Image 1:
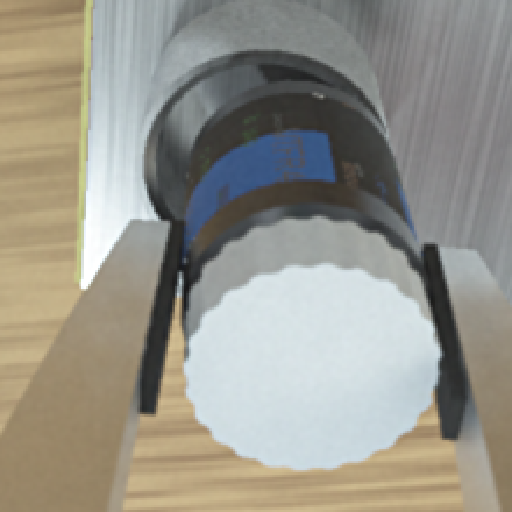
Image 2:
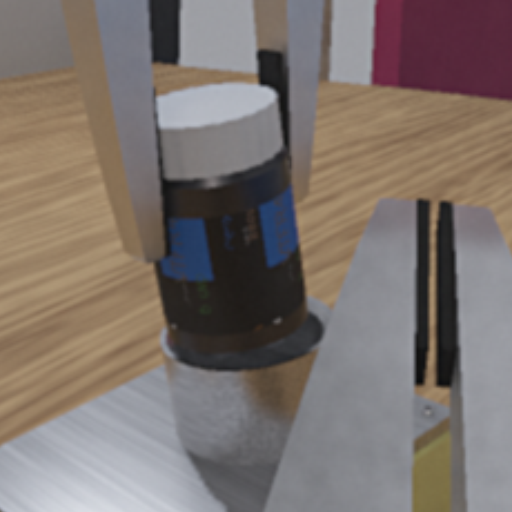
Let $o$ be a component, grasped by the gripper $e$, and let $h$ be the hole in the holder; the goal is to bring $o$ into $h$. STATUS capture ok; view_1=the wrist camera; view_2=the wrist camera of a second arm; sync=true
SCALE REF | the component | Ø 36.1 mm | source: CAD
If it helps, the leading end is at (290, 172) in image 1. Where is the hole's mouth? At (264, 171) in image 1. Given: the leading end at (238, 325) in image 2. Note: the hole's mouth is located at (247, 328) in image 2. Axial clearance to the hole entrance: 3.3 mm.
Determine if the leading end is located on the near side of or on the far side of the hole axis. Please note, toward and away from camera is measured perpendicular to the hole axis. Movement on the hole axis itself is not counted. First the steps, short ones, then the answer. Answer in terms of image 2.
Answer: Image 2: leading end at (238, 325), hole at (247, 328)
Image 1: leading end at (290, 172), hole at (264, 171)
Let g be the gap along the axis, d the offset away from image 2's camera, and s the offset to the right in image 2
s ≈ -2.3 mm
In image 2 it looks 1.0 mm out along the axis: 0.9 g + 0.44 d = 1.0
In image 1 it looks 4.7 mm across the axis (right is positive): -0.7 d - 0.71 s = 4.7
Solving: g = 3.3 mm, d = -4.4 mm
=> near side
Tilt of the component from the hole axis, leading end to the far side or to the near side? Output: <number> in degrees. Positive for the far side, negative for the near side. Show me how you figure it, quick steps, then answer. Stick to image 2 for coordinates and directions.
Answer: If it were straight, the component would be seen about 64° from end-on
It's seen about 63° from end-on
Its rear end leans 64 - 63 = 1° to the near side, so its leading end points to the far side
=> +1
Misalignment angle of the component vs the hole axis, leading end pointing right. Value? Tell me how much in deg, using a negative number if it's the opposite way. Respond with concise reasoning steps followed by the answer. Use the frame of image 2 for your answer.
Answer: Leading end at (238, 325)
50 mm back along its center line: (208, 136)
If it were straight, that would be at (215, 134)
The difference has a component of 7.2 px left
At about 4.24 px/mm, that's 7.2 / 4.24 = 1.7 mm
Its rear end leans asin(1.7 / 50) = 2° that way, so its leading end points right
=> +2
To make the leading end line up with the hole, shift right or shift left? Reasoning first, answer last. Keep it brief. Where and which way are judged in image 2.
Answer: Leading end at (238, 325), hole at (247, 328)
Gap along the axis ≈ 3.3 mm
Pushed straight in, it lands at (240, 336)
Its miss has a component of 8.8 px left
Scale that way ≈ 3.91 px/mm
Offset = 8.8 / 3.91 = 2.3 mm
=> right
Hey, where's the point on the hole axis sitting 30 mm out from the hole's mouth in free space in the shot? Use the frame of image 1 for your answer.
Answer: (263, 258)
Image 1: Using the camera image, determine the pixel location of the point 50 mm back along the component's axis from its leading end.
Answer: (309, 339)
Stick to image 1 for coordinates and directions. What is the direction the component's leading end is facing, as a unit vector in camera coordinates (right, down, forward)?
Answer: [-0.06, -0.54, 0.84]
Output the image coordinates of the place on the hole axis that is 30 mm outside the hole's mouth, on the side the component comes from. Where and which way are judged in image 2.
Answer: (234, 219)
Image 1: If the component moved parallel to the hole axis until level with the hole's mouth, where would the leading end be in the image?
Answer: (290, 164)
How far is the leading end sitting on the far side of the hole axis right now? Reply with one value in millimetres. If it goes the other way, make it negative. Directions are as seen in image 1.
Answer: -1.4
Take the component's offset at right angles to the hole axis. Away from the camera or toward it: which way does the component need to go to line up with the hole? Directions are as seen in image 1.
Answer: away
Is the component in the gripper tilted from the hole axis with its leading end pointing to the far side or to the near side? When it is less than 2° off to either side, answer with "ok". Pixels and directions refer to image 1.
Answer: ok
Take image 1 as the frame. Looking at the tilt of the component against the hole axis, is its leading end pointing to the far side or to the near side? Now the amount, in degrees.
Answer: near side, 1°
